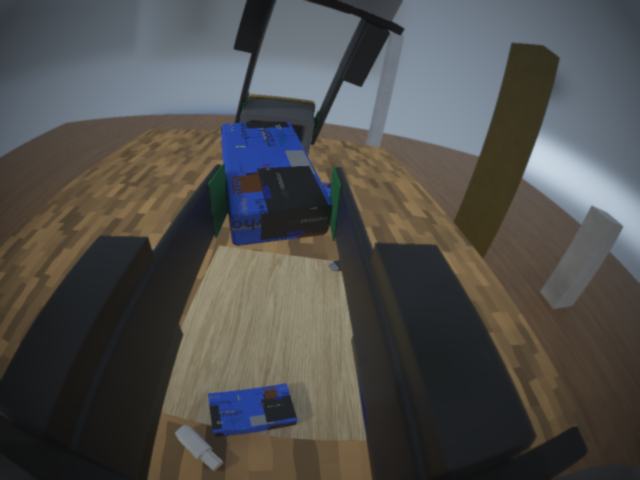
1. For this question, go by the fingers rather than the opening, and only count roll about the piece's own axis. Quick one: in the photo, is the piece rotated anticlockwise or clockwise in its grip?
It's rotated clockwise in its grip.
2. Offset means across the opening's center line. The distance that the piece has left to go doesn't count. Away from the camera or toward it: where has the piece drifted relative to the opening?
Toward it
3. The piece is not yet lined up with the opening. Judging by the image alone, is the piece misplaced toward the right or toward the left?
Toward the left
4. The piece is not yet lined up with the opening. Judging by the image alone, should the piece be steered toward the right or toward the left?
Toward the right
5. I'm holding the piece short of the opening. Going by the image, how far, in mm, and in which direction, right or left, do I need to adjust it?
11.9 mm, right
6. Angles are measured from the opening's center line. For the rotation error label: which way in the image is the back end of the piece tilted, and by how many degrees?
Right, 15°
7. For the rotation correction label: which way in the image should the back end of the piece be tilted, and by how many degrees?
Left, 15°
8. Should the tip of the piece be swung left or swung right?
It should be swung right.
